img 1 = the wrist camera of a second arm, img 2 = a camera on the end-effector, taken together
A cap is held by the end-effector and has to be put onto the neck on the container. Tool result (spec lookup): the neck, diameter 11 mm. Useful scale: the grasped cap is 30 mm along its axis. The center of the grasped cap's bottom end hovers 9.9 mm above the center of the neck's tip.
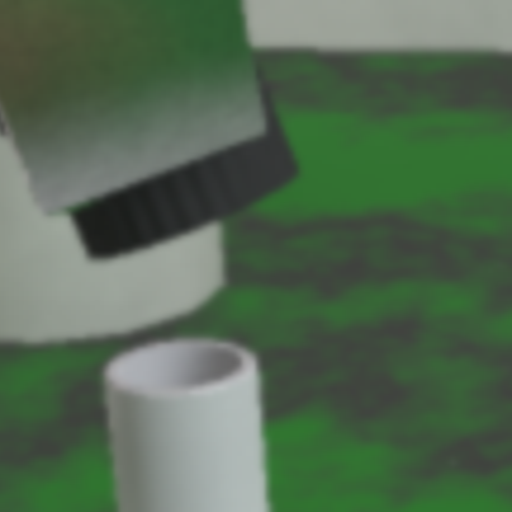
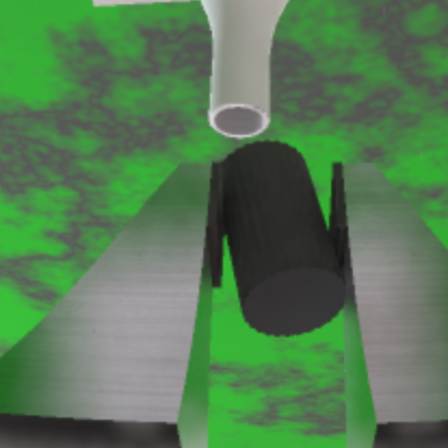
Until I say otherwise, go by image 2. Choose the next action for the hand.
Swing the cap's back end 11° left and 17° to the far side, pivoting on its leading end. Shift the cap 4.3 mm left and 2.5 mm to the near side. Then slide it straight on.
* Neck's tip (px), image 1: (180, 365)
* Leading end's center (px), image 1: (194, 214)
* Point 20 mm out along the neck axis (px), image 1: (156, 96)
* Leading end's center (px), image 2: (261, 176)
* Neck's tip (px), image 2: (238, 121)
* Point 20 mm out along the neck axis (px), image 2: (235, 218)
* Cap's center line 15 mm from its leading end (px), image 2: (277, 236)
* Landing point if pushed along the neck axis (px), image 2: (262, 129)
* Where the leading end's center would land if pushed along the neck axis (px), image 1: (204, 342)
